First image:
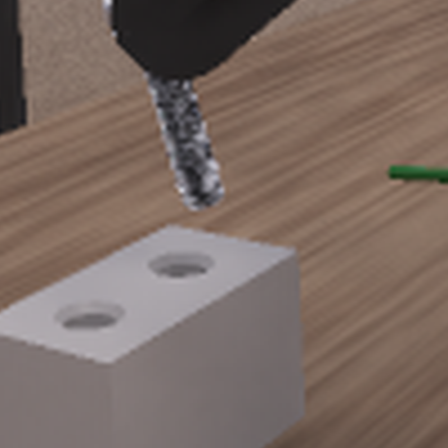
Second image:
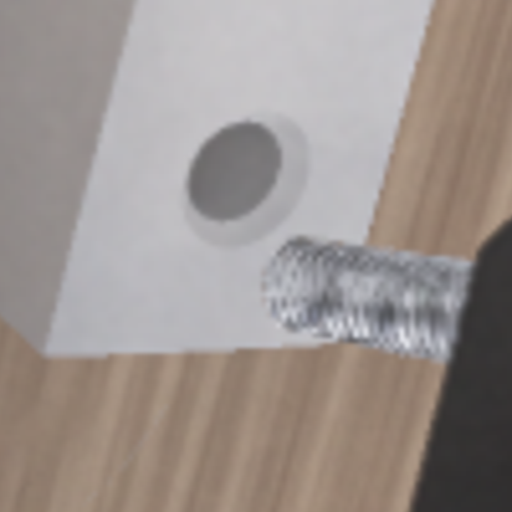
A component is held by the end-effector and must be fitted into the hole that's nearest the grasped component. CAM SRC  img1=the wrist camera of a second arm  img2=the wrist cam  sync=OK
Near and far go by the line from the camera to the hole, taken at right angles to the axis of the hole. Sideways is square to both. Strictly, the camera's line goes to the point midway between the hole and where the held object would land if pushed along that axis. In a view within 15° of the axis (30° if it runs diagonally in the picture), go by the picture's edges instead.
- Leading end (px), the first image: [204, 198]
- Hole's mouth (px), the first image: [181, 264]
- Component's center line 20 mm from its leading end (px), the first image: [177, 108]
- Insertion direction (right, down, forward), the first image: [0.00, 0.97, 0.26]
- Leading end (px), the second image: [298, 283]
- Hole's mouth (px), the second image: [247, 180]
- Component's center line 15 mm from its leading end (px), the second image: [440, 308]
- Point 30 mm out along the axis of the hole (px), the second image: [498, 340]
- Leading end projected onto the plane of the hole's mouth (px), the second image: [202, 215]
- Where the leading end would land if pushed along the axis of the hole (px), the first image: [207, 261]

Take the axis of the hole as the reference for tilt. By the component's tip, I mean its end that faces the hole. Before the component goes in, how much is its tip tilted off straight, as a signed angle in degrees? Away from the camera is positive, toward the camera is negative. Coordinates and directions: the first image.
+14°

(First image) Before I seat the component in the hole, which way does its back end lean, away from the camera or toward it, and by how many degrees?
Toward the camera, by 14 degrees.

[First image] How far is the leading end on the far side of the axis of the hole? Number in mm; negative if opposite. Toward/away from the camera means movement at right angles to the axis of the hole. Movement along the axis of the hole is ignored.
0.5

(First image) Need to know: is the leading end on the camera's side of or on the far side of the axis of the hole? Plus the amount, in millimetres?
Far side, 0.5 mm
